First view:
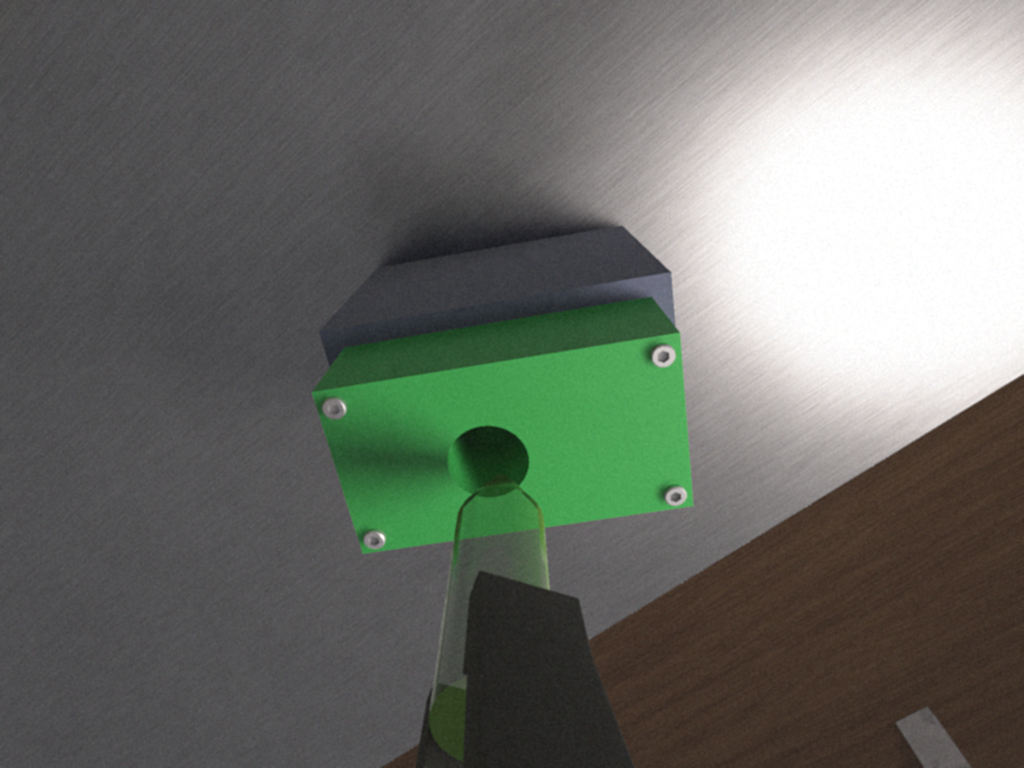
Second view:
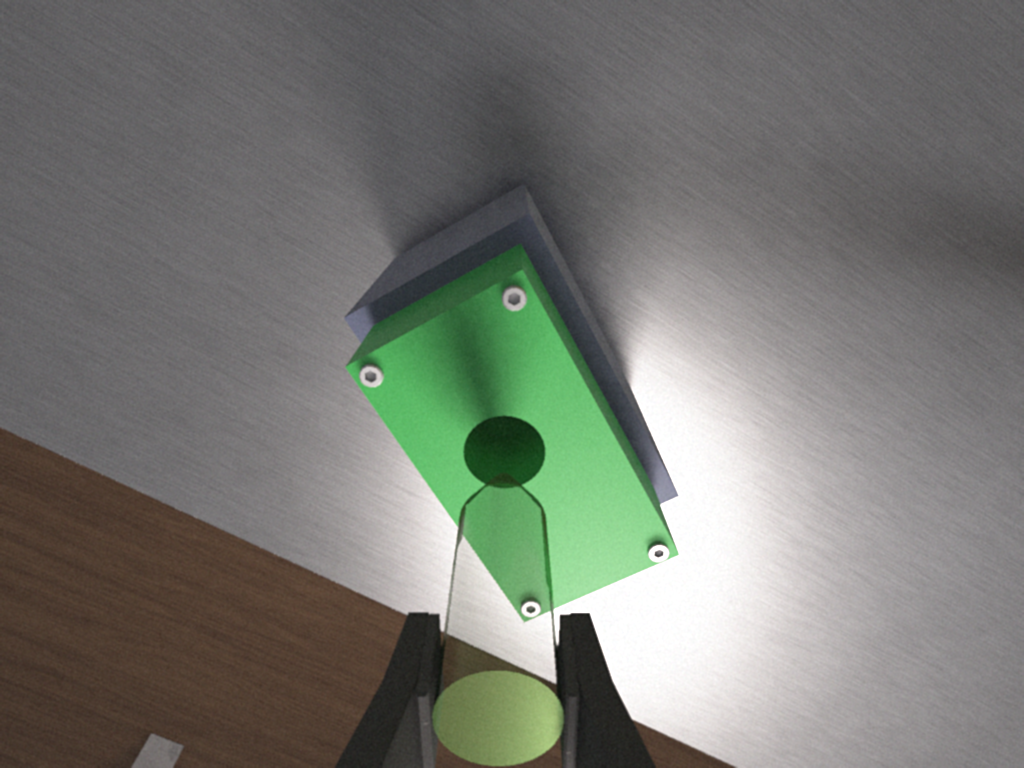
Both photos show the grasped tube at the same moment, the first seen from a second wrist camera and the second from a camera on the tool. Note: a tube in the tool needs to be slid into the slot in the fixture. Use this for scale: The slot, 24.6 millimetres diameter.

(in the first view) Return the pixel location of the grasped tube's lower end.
[501, 482]

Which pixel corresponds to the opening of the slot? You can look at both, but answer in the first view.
[488, 462]

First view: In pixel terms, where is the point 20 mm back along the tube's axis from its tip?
[500, 522]

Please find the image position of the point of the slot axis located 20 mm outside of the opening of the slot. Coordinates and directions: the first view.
[485, 498]

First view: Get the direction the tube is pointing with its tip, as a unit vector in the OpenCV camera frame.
[0.00, -0.38, 0.92]

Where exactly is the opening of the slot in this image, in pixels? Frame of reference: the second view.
[504, 452]

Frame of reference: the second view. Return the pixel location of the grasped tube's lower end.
[503, 481]

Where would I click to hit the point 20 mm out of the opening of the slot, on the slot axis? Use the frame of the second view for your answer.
[503, 488]

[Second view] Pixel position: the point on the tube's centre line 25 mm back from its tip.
[502, 533]

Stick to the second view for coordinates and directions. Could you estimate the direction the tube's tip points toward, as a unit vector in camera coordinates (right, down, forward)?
[0.00, -0.38, 0.92]

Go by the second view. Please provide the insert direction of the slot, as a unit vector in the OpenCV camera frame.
[0.00, -0.38, 0.92]

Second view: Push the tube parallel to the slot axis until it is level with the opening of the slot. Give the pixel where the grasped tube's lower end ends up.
[504, 465]

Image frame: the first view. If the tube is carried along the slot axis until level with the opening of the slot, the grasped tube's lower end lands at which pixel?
[501, 467]

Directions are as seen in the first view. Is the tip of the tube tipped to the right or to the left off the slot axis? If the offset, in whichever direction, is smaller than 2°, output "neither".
neither

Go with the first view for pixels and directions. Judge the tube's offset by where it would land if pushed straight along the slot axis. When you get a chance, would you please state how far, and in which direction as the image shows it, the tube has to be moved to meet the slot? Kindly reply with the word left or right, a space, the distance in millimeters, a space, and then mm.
left 4.1 mm

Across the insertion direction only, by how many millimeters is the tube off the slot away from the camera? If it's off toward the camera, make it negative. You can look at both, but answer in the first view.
+1.4 mm

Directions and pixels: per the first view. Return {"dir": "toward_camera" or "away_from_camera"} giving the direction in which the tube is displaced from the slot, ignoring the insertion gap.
{"dir": "away_from_camera"}
